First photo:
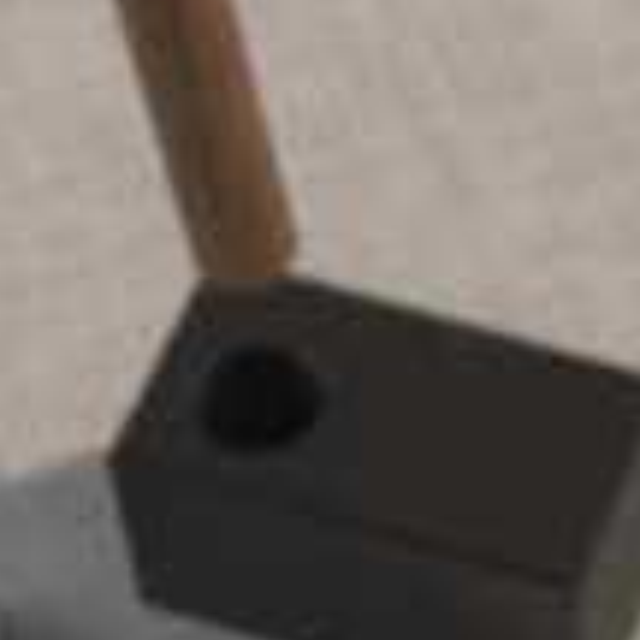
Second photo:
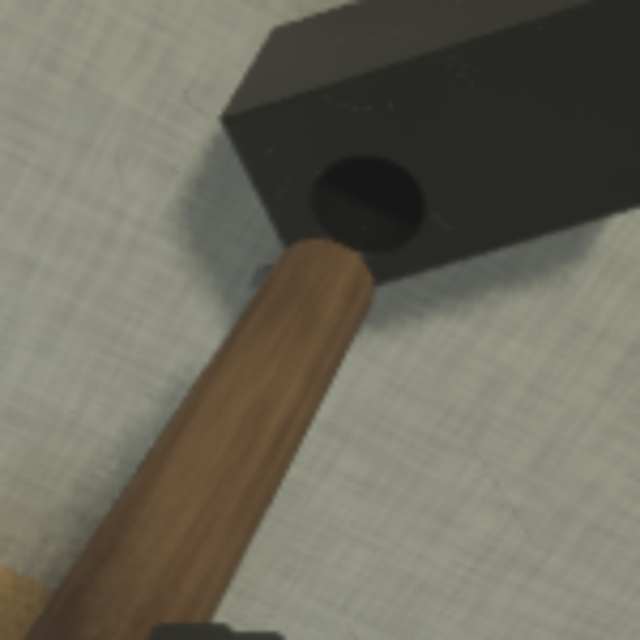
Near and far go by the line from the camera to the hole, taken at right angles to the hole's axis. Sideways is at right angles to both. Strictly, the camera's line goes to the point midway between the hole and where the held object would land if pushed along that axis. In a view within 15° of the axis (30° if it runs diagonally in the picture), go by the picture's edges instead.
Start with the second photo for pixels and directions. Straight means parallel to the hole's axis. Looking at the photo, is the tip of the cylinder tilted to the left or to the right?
To the right.
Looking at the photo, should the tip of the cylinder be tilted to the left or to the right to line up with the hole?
To the left.
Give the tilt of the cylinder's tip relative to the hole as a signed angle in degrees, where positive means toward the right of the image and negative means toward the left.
+7°
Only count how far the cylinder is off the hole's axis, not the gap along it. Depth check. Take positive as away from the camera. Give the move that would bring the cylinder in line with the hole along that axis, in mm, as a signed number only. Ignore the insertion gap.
+3.4
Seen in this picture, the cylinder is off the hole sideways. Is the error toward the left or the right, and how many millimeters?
Toward the left, 2.8 mm
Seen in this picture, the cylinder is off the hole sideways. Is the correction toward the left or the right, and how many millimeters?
Toward the right, 2.8 mm
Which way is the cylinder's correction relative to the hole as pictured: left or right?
Right
